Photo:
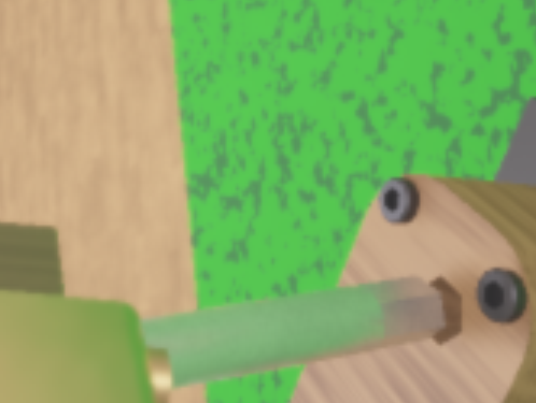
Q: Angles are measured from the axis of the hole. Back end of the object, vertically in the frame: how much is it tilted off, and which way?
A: 10°, down

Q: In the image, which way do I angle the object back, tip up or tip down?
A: Tip down

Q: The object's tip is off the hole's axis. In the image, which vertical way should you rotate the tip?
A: Down

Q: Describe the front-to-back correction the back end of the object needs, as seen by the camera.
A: Leaning away from the camera
